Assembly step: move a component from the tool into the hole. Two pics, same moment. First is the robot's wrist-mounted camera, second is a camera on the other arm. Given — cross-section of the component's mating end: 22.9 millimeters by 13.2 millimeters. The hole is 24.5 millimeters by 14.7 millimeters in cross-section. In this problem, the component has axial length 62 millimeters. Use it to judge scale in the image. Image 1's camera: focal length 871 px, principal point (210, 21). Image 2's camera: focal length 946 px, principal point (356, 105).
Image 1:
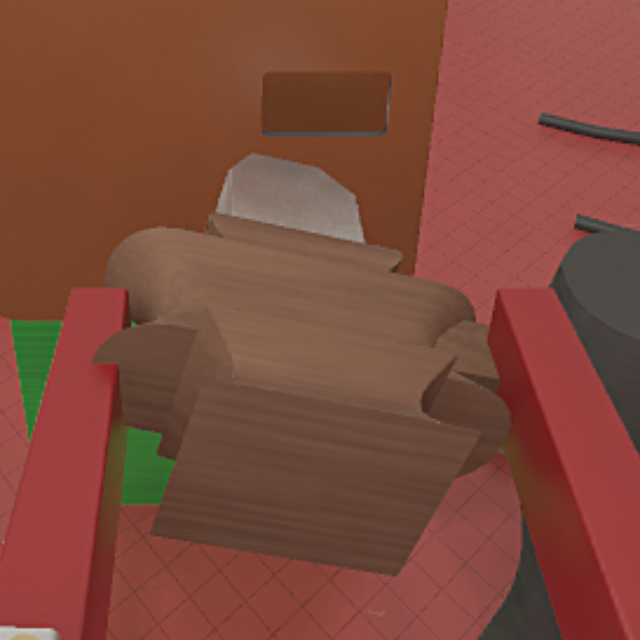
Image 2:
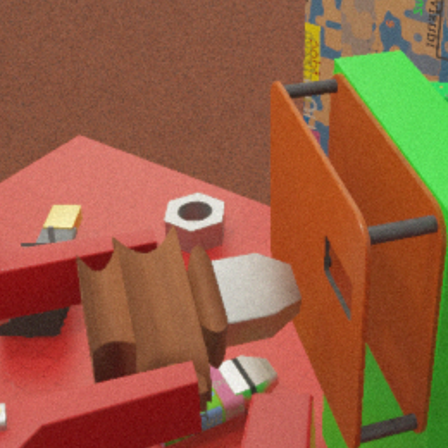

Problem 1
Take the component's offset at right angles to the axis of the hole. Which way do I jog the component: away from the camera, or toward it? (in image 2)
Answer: toward

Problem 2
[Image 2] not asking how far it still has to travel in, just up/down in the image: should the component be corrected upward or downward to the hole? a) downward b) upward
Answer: b

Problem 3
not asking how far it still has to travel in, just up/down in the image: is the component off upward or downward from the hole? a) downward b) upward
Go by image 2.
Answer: a
